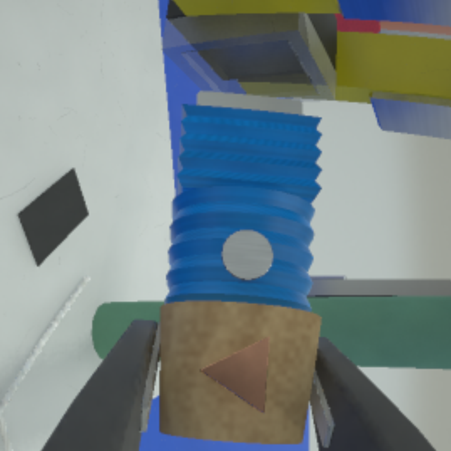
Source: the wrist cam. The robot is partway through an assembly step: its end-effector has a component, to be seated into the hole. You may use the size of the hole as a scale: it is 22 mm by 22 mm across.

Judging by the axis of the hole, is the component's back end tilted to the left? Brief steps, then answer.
Tip at (245, 116)
50 mm back along its center line: (232, 356)
If it were straight, that would be at (220, 355)
The difference has a component of 11.9 px to the right
At about 5.2 px/mm, that's 11.9 / 5.2 = 2.3 mm
Its back end leans asin(2.3 / 50) = 3° that way, so its tip points to the left
=> no
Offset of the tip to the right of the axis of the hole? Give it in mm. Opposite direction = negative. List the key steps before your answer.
Tip at (245, 116), hole at (253, 73)
Gap along the axis ≈ 11.8 mm
Pushed straight in, it lands at (249, 68)
Its miss has a component of 4.1 px to the left
Scale that way ≈ 4.65 px/mm
Offset = 4.1 / 4.65 = 0.9 mm
=> -0.9
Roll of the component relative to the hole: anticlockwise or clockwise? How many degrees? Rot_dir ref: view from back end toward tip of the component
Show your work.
Across its tip, its midline runs from (198, 112) to (291, 121)
Matched to the hole, that would run from (203, 122) to (289, 111)
So it's rolled about 27° clockwise
=> clockwise, 27 degrees
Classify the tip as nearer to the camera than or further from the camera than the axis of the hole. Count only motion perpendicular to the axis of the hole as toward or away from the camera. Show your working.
Tip at (245, 116), hole at (253, 73)
Gap along the axis ≈ 11.8 mm
Pushed straight in, it lands at (249, 68)
Its miss has a component of 4.5 px nearer to the camera
Scale that way ≈ 2.22 px/mm
Offset = 4.5 / 2.22 = 2.0 mm
=> nearer
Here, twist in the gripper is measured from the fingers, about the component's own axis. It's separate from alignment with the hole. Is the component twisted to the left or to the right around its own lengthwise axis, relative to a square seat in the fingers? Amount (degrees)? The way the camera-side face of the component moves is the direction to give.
0 degrees
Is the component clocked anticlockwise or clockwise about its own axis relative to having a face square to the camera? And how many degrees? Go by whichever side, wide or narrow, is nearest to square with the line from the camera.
clockwise, 5 degrees
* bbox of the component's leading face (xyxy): [197, 90, 299, 139]
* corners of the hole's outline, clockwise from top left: (185, 54), (285, 42), (315, 93), (226, 100)
